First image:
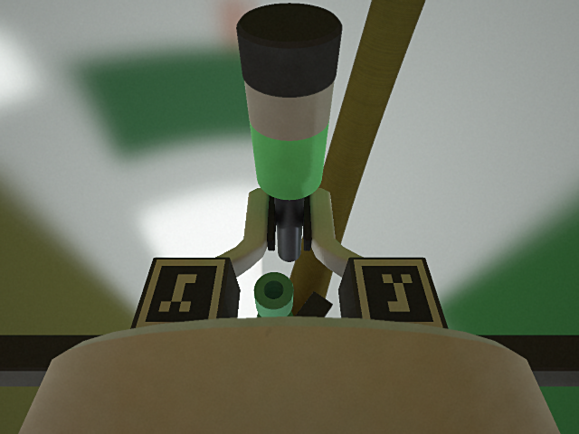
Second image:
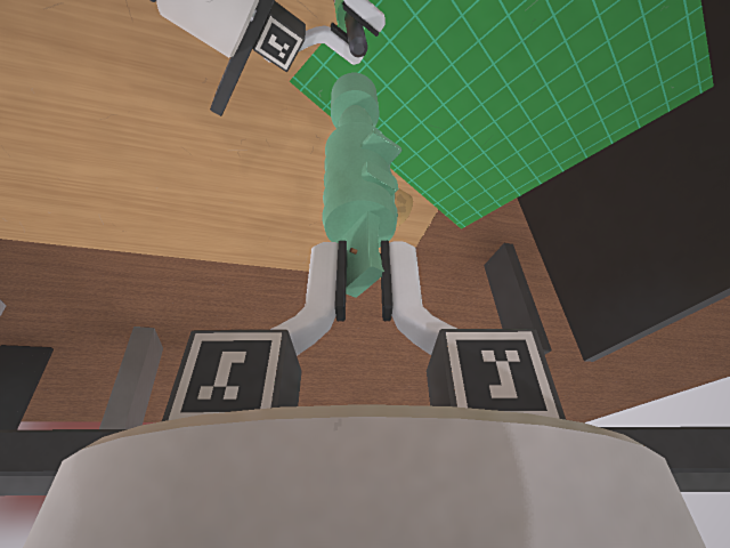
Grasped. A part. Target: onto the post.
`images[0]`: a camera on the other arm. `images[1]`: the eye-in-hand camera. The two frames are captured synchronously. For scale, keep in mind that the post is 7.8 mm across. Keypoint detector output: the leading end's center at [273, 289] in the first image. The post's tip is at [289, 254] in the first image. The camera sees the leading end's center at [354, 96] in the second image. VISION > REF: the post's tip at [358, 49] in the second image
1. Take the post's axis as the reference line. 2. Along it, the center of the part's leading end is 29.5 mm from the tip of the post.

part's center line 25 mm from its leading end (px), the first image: [274, 312]
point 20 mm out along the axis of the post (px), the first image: [289, 279]
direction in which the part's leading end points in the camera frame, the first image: [0.02, -0.64, -0.77]
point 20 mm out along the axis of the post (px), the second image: [363, 70]
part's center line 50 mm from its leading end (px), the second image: [358, 178]
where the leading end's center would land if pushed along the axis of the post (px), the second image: [349, 62]
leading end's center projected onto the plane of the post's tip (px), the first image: [269, 255]
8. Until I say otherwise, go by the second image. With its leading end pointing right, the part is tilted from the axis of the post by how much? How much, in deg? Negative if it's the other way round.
3
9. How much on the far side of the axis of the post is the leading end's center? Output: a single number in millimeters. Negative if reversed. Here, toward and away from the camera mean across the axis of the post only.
4.3
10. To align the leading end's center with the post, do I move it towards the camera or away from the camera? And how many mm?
towards, 4.3 mm
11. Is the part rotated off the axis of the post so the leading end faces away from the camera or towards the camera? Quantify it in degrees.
away, 1°
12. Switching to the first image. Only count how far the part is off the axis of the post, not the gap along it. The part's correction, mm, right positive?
6.6 mm
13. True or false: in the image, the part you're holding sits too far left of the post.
True
